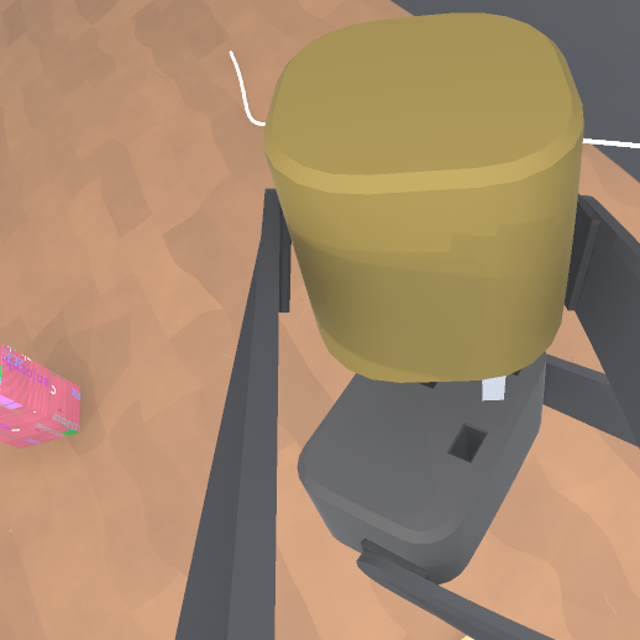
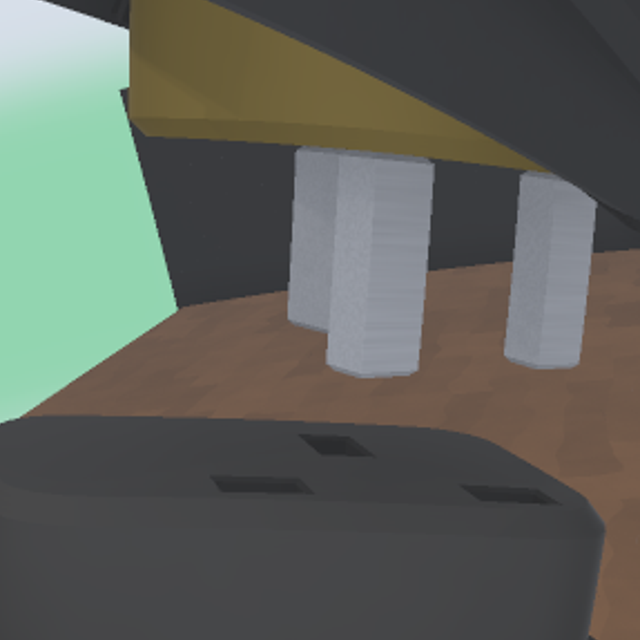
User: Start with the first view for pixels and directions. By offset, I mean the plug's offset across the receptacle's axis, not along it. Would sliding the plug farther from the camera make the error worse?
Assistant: Yes

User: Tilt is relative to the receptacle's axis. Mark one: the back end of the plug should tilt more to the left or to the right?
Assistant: left

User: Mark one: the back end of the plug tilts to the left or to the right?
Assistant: right

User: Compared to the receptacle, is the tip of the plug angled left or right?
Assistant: Left.

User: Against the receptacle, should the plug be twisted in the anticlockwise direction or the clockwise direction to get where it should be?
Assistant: clockwise

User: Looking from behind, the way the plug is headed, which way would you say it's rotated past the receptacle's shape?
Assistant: Counterclockwise.
